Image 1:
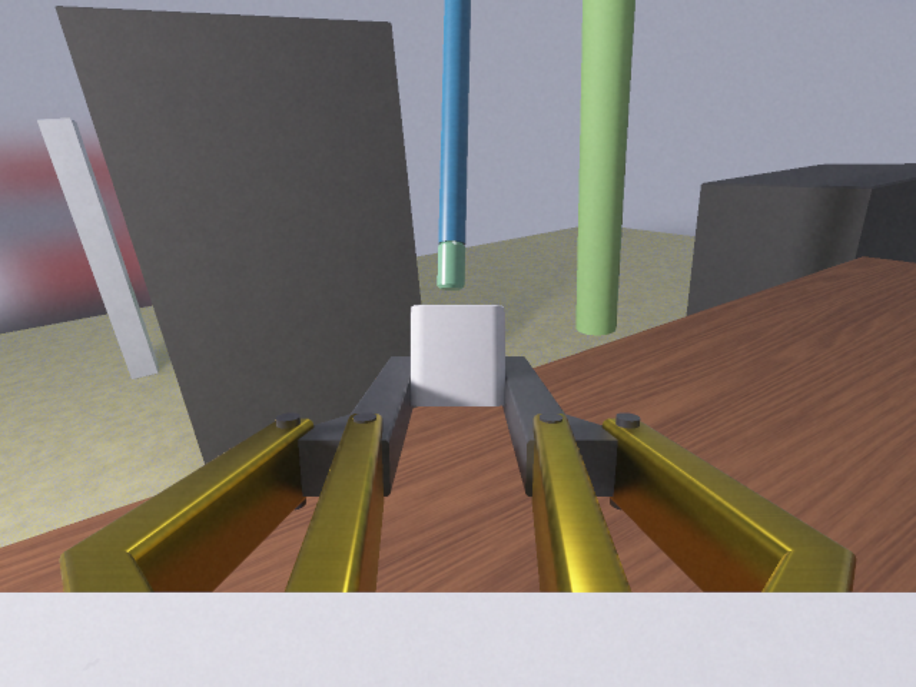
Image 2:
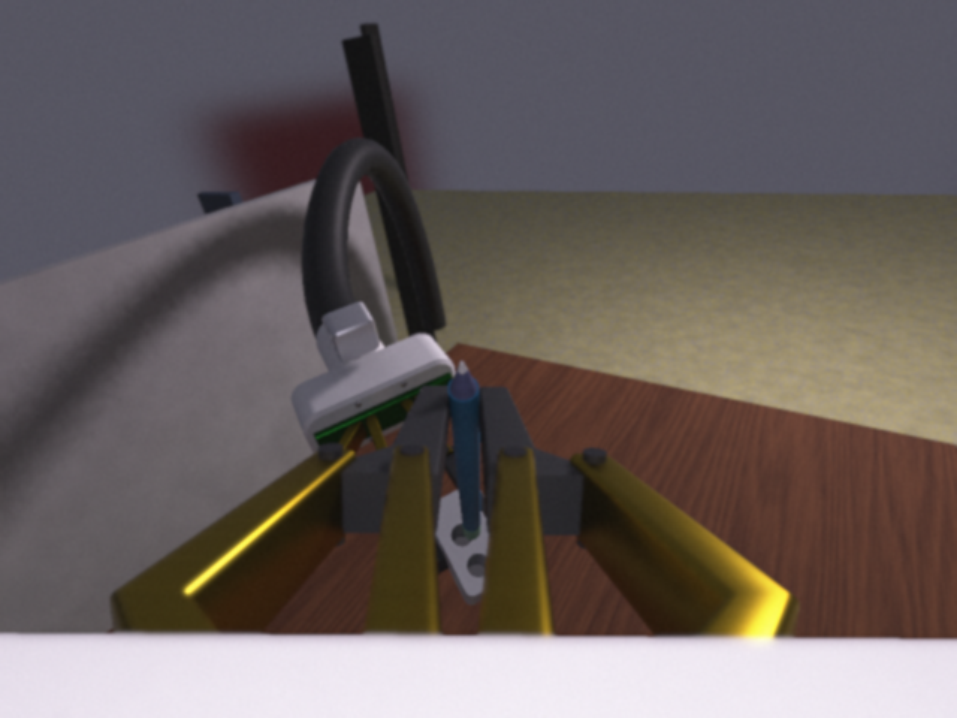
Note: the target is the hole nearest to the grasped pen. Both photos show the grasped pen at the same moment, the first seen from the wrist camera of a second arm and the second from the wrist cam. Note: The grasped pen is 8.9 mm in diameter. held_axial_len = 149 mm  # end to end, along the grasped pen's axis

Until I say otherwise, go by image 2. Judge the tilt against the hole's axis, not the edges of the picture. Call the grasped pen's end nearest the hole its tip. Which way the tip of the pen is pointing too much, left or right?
It points too much to the right.

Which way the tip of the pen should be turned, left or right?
It should be turned to the left.

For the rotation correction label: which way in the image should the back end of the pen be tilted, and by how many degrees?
Right, 2.3°

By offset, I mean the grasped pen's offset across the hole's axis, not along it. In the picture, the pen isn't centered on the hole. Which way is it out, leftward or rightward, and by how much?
Rightward, 4.8 mm

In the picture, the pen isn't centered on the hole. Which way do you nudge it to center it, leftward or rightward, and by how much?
Leftward, 4.8 mm

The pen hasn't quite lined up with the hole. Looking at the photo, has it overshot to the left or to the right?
It has overshot to the right.
